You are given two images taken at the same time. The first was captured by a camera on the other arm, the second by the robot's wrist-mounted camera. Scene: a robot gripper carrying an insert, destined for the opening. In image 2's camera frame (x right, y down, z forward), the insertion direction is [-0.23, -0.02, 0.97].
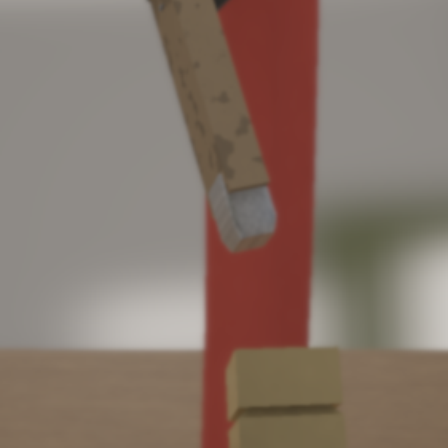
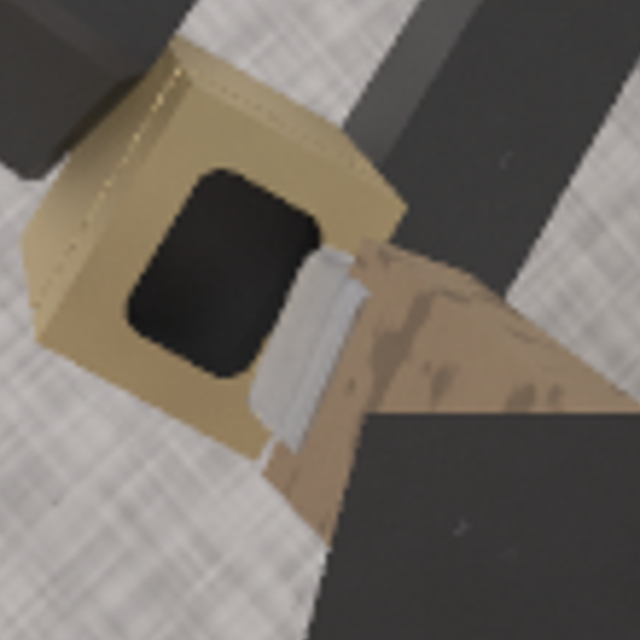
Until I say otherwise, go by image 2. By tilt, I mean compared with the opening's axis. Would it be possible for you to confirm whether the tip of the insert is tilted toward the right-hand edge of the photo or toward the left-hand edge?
It is tilted toward the left-hand edge.

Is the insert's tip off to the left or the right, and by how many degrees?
The left, 12°

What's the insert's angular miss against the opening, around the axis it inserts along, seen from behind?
8 degrees counterclockwise

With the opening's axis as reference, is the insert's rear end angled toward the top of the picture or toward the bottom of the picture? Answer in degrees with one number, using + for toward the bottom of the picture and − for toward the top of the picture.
6

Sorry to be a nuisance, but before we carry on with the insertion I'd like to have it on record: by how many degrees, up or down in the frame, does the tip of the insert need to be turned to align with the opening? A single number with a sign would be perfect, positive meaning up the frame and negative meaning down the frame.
-6°
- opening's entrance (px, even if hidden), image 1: (279, 359)
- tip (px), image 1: (252, 242)
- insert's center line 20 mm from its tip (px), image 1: (212, 108)
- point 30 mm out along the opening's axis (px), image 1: (265, 147)
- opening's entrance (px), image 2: (224, 273)
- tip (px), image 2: (323, 334)
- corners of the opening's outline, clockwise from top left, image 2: (210, 157), (333, 227), (237, 389), (113, 320)
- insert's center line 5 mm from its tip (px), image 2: (358, 366)
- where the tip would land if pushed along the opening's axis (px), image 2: (287, 273)
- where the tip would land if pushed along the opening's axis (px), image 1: (259, 357)
